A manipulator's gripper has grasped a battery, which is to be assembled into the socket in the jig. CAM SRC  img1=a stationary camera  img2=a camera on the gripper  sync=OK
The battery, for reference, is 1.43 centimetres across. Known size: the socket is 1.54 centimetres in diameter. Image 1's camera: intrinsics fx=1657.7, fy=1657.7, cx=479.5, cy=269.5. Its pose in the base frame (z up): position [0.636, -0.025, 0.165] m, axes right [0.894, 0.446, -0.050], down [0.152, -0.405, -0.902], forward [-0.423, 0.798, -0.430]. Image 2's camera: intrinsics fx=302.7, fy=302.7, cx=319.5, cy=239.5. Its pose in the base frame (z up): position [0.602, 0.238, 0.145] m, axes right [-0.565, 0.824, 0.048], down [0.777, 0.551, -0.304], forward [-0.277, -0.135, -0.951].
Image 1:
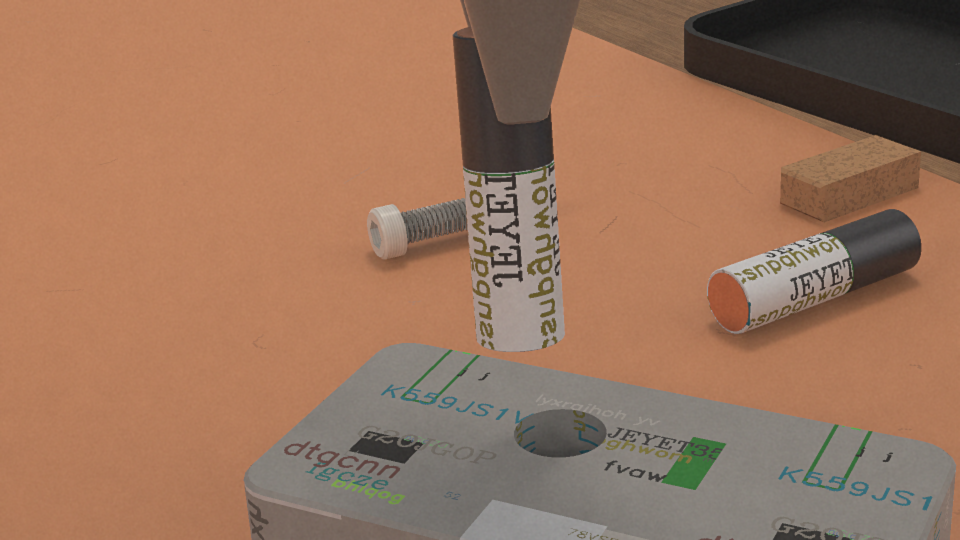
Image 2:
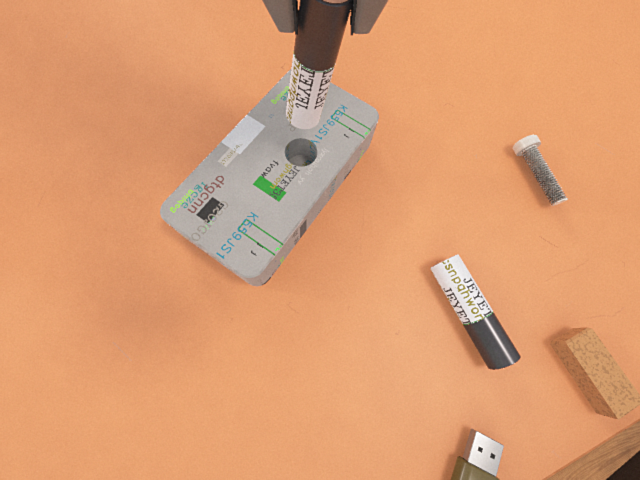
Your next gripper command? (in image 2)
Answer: Swing the battery's upper end 8° left, pivoting on its leading end. Move the battery 1.1 mm left and 5.7 mm closer to the camera. Then slide it straight in.
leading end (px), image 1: (520, 338)
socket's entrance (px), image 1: (560, 432)
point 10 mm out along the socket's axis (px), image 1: (558, 380)
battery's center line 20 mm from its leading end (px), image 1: (512, 218)
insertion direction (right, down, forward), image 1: [0.05, 0.90, 0.43]
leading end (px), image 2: (303, 115)
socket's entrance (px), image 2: (301, 152)
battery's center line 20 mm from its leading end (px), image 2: (310, 76)
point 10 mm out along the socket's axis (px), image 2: (300, 138)
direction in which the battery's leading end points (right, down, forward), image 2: [-0.19, 0.30, 0.93]
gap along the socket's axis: 18.0 mm
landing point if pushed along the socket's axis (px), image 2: (303, 141)
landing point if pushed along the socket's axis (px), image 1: (525, 434)
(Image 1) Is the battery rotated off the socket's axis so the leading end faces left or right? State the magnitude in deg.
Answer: 1° right
